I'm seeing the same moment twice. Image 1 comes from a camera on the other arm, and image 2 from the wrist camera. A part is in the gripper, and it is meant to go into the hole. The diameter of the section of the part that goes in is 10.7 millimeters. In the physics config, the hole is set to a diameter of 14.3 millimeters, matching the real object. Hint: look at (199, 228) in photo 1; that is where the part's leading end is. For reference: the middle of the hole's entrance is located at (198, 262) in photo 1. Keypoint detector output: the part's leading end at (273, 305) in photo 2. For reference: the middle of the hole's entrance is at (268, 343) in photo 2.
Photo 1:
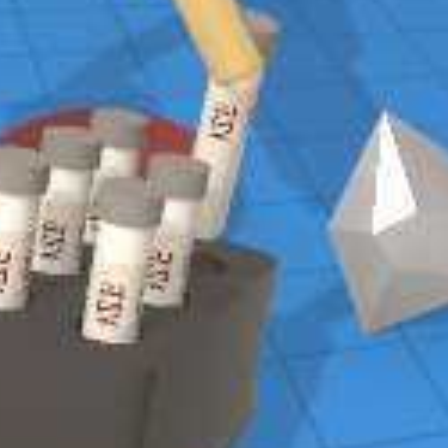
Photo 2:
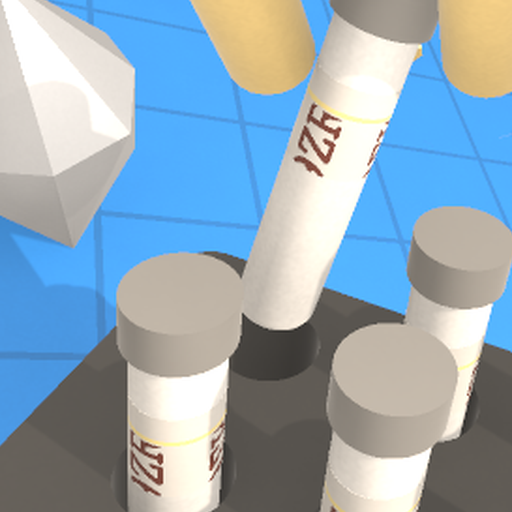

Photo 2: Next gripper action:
Swing the part's rear end 11.6 deg left and 2.0 deg towards the camera, pivoting on its tip. Then slide it straight in.

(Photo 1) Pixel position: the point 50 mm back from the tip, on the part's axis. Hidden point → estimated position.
(248, 25)

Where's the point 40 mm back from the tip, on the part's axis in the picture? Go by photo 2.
(367, 54)

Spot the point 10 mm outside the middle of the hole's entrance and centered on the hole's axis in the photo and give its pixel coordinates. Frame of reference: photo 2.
(274, 289)

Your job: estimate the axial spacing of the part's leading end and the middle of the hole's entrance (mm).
8.2 mm

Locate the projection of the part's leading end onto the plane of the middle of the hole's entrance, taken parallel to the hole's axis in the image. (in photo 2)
(269, 349)

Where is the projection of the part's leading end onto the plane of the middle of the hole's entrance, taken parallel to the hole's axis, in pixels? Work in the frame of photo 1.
(193, 262)

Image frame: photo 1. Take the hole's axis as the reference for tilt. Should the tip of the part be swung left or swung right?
It should be swung right.

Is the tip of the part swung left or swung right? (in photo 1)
It's swung left.
